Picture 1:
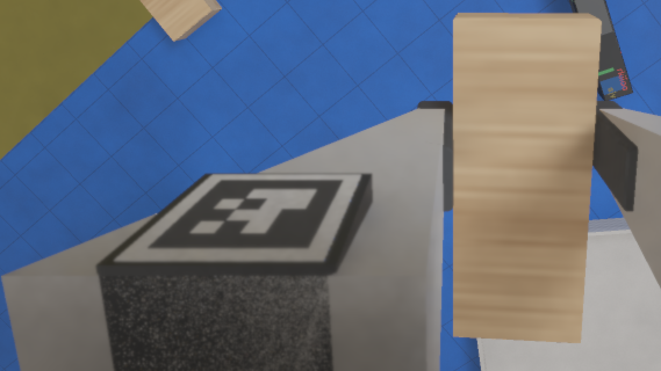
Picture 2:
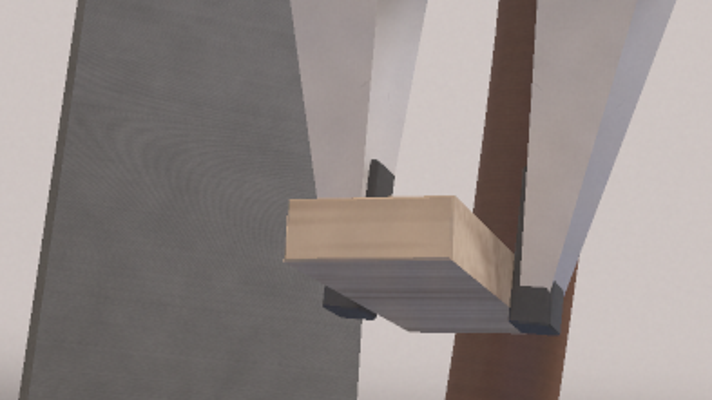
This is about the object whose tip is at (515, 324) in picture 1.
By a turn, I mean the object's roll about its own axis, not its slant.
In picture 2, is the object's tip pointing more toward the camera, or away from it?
Toward
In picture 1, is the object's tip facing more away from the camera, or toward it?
Away
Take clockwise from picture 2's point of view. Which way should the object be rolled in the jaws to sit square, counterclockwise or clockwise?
Clockwise
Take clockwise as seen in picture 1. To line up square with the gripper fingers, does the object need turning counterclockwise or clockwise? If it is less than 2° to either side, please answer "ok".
Counterclockwise
